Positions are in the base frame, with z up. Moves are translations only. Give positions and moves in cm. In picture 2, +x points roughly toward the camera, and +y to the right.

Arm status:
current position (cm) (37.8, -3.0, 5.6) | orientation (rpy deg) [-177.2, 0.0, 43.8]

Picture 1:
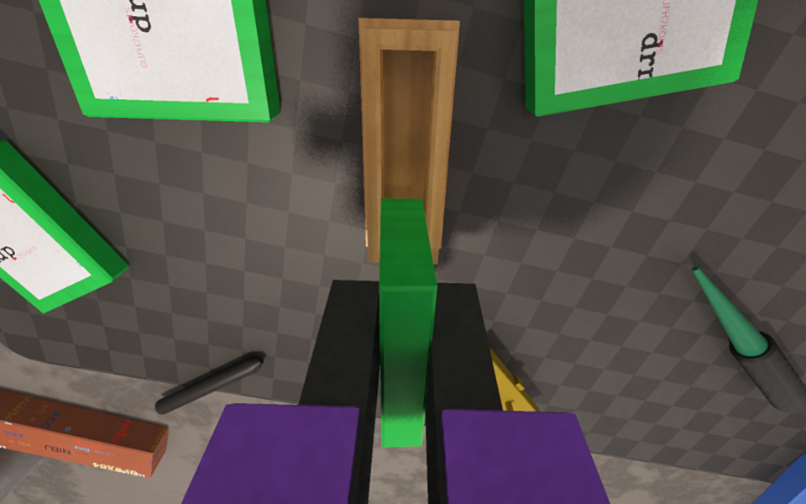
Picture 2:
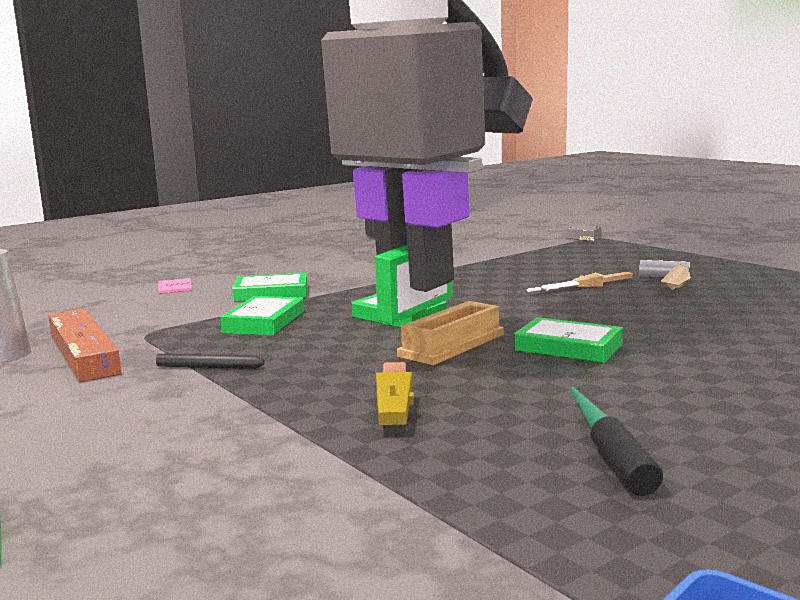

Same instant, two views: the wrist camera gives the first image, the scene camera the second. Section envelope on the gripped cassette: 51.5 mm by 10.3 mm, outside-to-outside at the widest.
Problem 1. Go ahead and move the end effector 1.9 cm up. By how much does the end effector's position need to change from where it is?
(0.0, 0.0, 1.9)
